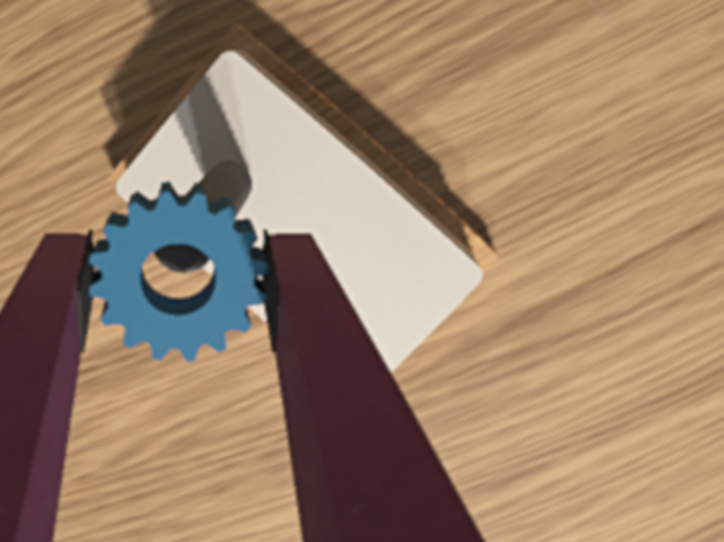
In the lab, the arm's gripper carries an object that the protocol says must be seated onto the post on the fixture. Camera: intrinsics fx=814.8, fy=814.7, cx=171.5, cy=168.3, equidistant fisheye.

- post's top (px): (180, 245)
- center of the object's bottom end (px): (178, 263)
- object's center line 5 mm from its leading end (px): (178, 273)
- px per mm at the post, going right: 6.0
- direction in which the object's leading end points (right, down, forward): [0.01, -0.17, 0.98]
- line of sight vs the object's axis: 16.7°
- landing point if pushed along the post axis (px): (186, 252)

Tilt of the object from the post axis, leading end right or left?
left

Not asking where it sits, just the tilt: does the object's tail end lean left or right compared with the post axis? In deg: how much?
right, 12.0°

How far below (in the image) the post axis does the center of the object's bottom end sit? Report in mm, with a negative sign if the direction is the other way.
1.2

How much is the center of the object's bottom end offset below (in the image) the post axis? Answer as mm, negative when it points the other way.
1.2
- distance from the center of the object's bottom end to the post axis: 1.6 mm
